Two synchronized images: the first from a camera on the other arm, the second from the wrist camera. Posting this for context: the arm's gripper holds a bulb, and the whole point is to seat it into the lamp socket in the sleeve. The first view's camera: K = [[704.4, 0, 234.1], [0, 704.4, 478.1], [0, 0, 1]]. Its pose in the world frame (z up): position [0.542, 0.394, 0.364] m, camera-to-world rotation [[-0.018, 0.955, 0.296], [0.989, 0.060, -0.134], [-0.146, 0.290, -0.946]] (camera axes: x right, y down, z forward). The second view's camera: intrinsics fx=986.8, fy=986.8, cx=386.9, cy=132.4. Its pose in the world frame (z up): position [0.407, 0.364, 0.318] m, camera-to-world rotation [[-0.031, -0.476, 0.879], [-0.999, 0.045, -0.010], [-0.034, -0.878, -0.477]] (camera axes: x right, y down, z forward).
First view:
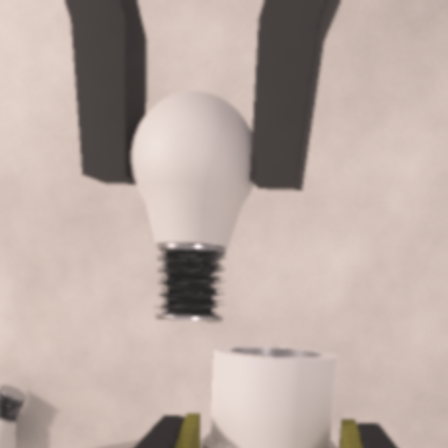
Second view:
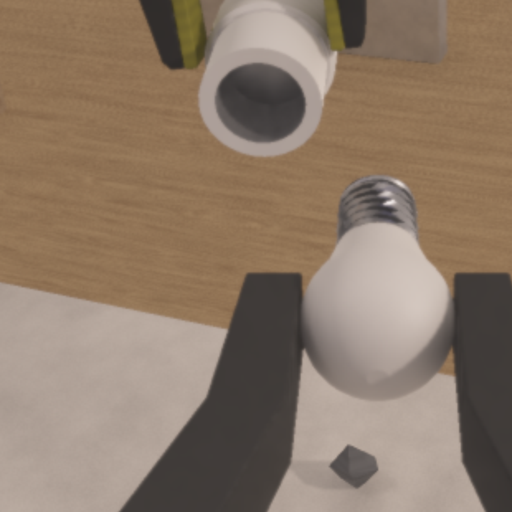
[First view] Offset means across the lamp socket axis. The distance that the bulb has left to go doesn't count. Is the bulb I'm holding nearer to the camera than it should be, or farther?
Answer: It's farther than it should be.
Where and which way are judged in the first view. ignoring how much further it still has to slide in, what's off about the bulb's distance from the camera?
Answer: it's too far
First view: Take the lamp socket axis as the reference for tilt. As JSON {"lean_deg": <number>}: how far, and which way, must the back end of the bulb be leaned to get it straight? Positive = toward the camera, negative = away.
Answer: {"lean_deg": 3}
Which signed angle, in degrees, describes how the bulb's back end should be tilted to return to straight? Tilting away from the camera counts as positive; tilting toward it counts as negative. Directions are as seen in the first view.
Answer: -3°
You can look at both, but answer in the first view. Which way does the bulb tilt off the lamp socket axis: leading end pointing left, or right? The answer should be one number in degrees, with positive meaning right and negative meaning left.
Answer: 0
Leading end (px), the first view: [189, 320]
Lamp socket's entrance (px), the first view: [276, 352]
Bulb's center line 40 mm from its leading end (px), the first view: [197, 98]
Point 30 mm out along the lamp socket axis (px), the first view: [289, 159]
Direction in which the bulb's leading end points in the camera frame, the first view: [-0.05, 0.97, 0.23]
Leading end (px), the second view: [377, 204]
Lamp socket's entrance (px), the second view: [260, 103]
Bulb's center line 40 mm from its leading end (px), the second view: [377, 374]
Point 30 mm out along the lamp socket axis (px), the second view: [237, 203]
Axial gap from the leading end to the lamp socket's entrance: 3.1 mm
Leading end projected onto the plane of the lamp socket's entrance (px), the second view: [377, 195]
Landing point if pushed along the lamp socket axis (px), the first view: [188, 336]
